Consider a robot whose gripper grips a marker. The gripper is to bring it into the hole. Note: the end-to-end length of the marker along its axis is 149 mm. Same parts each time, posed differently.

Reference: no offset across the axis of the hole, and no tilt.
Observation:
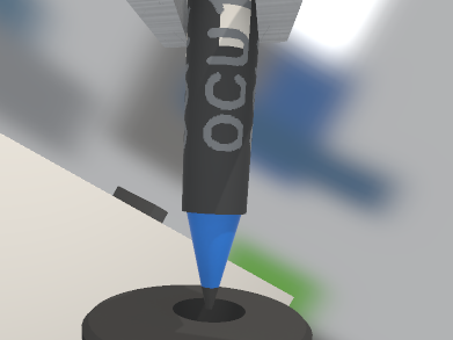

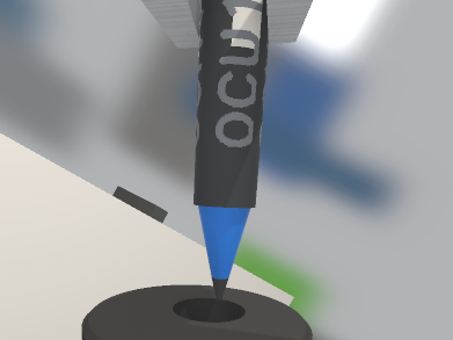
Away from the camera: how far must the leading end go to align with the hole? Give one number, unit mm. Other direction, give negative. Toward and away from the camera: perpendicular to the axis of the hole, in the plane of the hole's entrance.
-4
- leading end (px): [218, 299]

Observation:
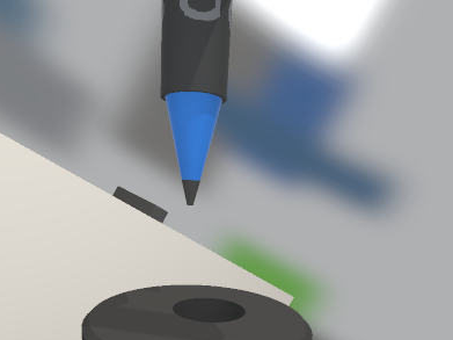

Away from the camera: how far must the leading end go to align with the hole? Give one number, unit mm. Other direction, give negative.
-5
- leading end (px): [190, 205]
